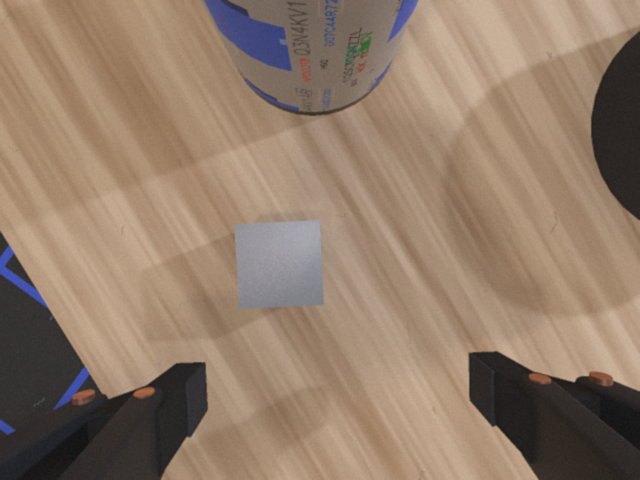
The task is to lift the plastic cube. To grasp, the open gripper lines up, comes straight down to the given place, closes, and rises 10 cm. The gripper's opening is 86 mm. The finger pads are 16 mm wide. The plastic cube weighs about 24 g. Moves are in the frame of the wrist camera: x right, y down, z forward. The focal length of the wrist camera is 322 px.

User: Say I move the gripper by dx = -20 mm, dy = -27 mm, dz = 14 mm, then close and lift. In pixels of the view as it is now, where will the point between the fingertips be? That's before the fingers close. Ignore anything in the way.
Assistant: [282, 291]

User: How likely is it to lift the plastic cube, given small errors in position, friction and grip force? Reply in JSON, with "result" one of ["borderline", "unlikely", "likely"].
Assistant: {"result": "likely"}
